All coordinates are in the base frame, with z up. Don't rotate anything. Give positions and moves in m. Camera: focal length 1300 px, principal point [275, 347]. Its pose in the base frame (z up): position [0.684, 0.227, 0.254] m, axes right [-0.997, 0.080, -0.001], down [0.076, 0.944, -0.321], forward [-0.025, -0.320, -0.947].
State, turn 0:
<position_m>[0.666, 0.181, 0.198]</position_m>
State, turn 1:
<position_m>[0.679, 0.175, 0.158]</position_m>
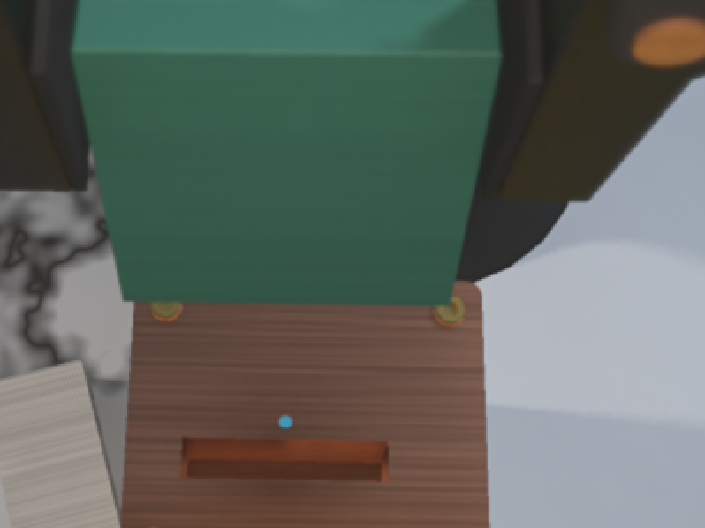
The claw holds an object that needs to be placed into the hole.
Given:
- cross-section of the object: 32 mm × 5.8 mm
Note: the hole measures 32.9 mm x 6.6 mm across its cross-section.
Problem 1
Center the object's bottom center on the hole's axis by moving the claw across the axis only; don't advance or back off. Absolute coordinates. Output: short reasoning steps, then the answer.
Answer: Now at [0.679, 0.175, 0.158]
Move by [0.000, -0.002, 0.000]
x: 0.679 + 0.000 = 0.679
y: 0.175 - 0.002 = 0.173
z: 0.158 + 0.000 = 0.158
Answer: [0.679, 0.173, 0.158]
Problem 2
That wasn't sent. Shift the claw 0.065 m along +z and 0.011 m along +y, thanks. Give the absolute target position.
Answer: [0.679, 0.186, 0.223]
